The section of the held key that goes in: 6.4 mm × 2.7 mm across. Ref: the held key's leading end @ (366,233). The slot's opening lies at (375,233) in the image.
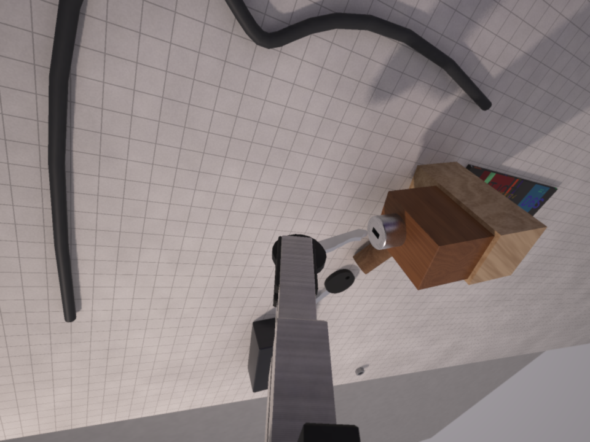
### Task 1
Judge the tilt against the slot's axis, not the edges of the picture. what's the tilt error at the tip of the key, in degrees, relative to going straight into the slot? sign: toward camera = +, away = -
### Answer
-10°
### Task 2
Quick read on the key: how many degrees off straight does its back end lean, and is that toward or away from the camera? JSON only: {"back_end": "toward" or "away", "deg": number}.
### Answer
{"back_end": "toward", "deg": 10}
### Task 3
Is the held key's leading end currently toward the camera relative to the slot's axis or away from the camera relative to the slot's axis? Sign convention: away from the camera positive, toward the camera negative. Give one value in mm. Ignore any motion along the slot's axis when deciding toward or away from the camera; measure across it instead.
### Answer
-7.8
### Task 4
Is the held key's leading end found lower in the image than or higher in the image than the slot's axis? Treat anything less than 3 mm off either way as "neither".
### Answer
neither
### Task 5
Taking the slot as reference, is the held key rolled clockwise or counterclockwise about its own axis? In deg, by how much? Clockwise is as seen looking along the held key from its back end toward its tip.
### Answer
Can't tell exactly from this view: somewhere between 15° clockwise and 23° counterclockwise. I'd look again from closer, or from another side.
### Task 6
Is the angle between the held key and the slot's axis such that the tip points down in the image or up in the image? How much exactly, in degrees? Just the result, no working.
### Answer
Up, 7°
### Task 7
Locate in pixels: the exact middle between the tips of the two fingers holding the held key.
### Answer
(295,248)
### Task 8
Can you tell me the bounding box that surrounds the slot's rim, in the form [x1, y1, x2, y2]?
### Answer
[371, 226, 379, 239]
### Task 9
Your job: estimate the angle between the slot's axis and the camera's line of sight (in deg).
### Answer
59°
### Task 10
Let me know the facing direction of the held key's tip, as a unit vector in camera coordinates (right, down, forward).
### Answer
[0.86, -0.23, 0.46]
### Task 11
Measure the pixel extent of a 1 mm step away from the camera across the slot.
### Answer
0.9
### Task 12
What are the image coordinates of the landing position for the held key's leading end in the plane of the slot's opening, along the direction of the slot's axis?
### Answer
(383,230)
